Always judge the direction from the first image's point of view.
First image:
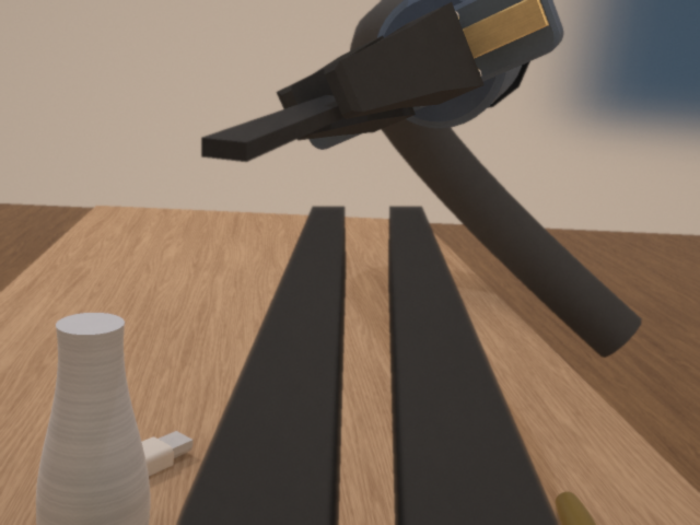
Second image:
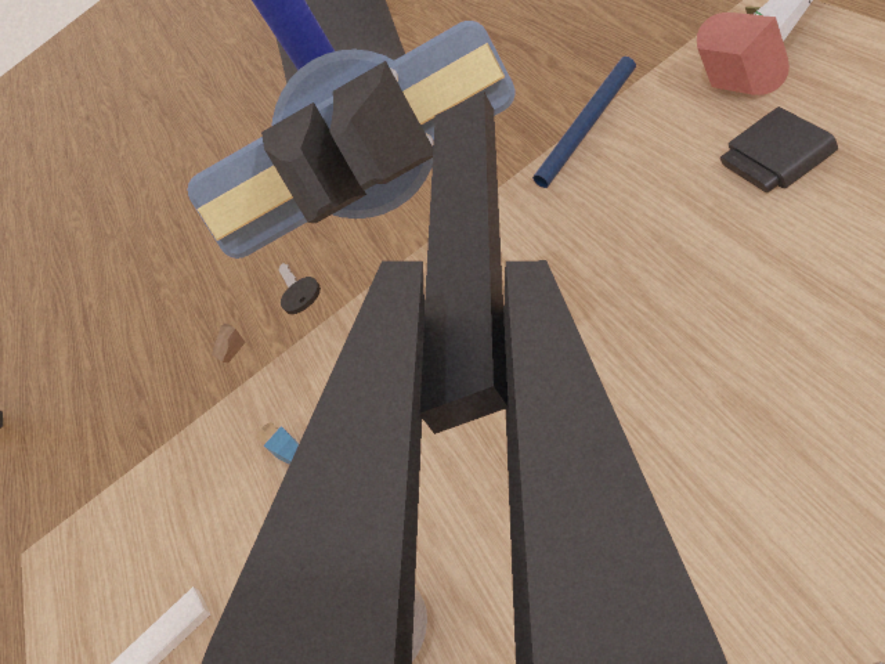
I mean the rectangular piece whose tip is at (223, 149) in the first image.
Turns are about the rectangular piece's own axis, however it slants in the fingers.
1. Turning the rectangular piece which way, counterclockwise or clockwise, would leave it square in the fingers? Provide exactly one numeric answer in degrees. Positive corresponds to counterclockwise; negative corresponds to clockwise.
27.5
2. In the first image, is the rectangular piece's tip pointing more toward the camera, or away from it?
Toward
